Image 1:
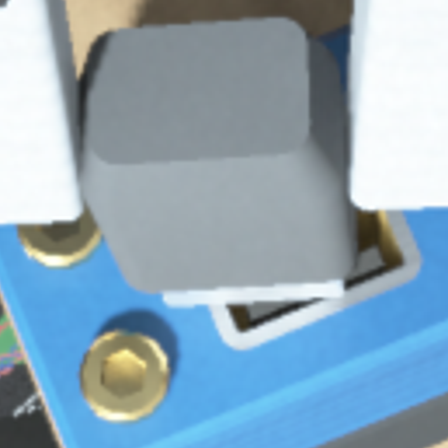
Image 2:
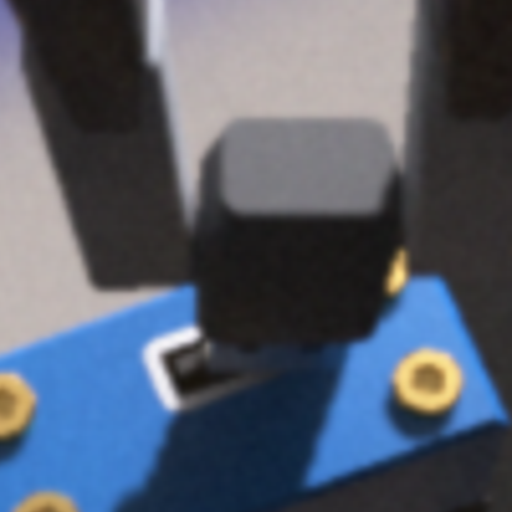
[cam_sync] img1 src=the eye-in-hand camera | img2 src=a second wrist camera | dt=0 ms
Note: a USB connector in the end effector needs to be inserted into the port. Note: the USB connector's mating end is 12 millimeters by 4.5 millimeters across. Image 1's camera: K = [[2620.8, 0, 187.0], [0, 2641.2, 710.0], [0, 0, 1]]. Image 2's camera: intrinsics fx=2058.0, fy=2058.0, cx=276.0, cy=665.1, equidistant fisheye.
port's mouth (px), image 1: (309, 268)
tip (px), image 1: (254, 269)
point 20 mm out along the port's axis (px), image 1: (305, 182)
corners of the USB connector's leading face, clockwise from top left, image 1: (164, 242), (342, 231), (344, 297), (166, 308)
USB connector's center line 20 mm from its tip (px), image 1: (225, 178)
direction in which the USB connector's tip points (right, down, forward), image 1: [0.11, 0.11, 0.99]
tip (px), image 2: (275, 348)
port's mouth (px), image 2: (232, 352)
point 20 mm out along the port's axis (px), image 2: (230, 252)
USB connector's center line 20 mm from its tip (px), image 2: (292, 253)
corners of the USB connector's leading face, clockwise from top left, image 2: (205, 324), (343, 324), (345, 372), (206, 372)
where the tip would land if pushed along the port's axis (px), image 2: (275, 350)
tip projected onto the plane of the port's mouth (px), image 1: (254, 271)

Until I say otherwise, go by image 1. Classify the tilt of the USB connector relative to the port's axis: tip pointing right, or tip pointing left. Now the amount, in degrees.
3 degrees right

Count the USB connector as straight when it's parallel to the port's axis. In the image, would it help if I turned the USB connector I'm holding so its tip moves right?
No

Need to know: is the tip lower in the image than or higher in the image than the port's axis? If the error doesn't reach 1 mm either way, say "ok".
ok

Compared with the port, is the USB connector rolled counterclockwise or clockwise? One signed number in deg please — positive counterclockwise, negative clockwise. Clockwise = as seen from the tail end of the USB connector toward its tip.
-20

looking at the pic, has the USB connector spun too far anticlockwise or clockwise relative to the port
clockwise
